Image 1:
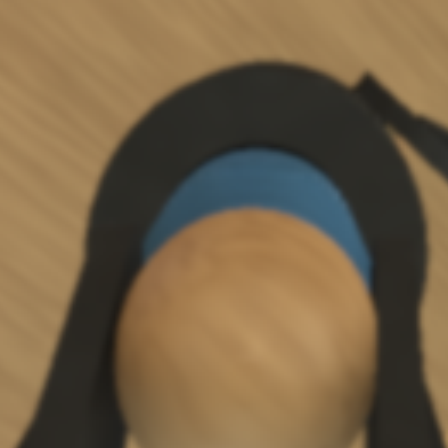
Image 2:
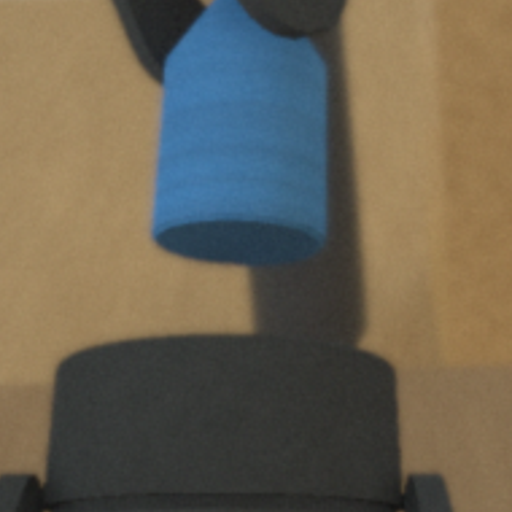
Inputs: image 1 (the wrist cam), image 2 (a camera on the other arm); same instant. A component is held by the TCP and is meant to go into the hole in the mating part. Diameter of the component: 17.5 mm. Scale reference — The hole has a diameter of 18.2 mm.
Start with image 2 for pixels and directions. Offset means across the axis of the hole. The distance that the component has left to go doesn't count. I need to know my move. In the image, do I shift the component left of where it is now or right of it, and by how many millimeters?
Left of it, 0.9 mm
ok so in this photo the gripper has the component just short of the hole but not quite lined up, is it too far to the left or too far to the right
too far to the right
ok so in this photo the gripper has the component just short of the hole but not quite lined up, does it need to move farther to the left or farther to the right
farther to the left
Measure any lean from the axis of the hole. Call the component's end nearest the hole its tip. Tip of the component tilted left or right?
Left
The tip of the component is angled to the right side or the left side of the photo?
It is angled to the left side.
